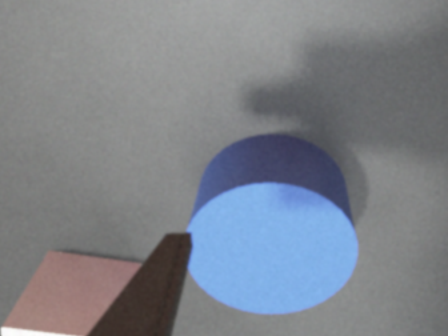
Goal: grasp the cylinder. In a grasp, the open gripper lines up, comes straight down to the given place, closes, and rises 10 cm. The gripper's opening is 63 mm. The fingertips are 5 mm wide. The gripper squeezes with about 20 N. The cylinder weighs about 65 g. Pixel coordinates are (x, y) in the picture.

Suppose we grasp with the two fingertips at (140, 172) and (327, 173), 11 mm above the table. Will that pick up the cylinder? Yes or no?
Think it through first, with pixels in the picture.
Way in: a finger hits the cylinder at (335, 212).
Answer: No
